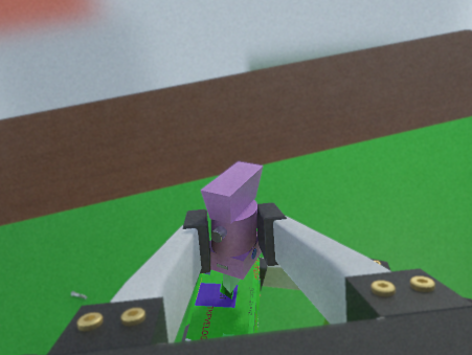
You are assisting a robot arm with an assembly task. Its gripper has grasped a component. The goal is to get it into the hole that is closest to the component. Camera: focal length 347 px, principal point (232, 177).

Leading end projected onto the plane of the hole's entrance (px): (234, 291)

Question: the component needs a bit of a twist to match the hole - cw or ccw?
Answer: ccw

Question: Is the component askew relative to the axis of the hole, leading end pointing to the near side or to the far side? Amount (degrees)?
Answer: 6° to the near side
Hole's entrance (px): (228, 282)

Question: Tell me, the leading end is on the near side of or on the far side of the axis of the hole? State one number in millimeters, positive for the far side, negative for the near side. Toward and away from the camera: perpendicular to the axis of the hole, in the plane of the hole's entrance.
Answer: -6.1

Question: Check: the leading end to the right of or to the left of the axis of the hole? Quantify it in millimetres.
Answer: 3.0 mm right

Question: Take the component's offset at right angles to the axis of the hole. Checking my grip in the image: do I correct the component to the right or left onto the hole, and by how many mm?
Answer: Left, 3.0 mm
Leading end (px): (233, 279)
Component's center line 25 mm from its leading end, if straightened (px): (230, 238)
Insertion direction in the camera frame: [0.06, 0.87, 0.49]

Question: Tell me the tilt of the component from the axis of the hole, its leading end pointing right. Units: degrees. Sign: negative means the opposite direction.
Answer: -4

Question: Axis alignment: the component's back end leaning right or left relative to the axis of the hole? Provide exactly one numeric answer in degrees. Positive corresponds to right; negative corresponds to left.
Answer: 4
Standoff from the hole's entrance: 7.7 mm
